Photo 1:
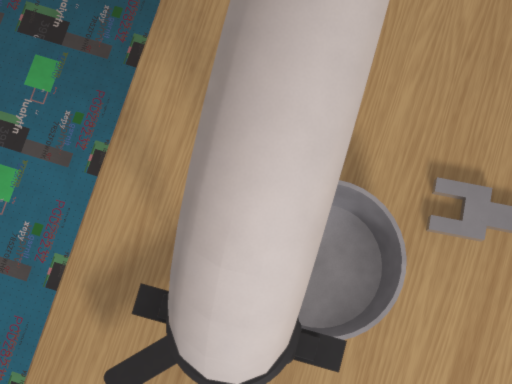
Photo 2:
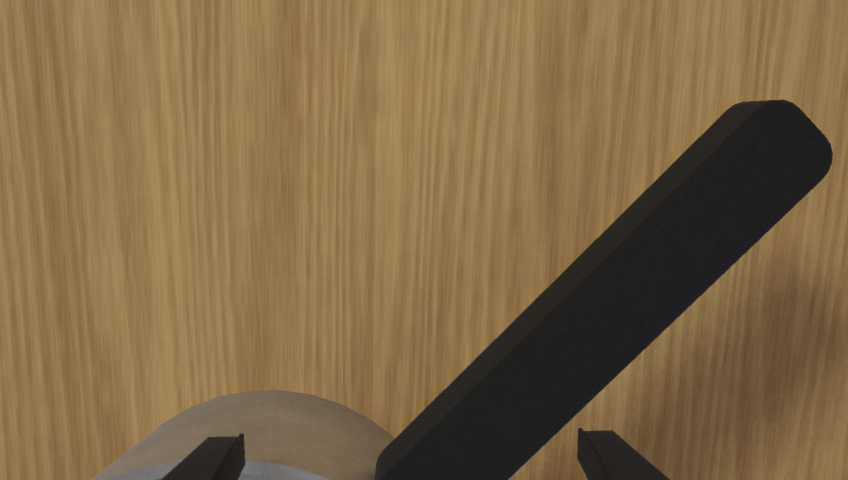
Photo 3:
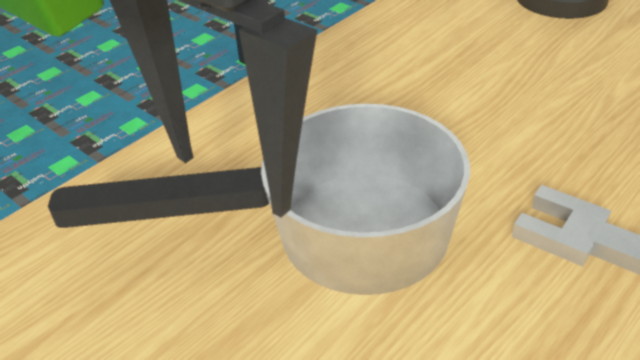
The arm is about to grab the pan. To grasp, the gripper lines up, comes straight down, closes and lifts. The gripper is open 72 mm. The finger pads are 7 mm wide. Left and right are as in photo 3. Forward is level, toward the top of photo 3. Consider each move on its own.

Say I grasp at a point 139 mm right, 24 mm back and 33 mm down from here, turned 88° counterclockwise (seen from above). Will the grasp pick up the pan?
No.

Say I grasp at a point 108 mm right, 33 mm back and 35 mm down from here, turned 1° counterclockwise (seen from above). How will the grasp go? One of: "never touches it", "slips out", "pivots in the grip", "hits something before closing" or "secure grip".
pivots in the grip

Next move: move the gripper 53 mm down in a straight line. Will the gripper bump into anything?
Yes.
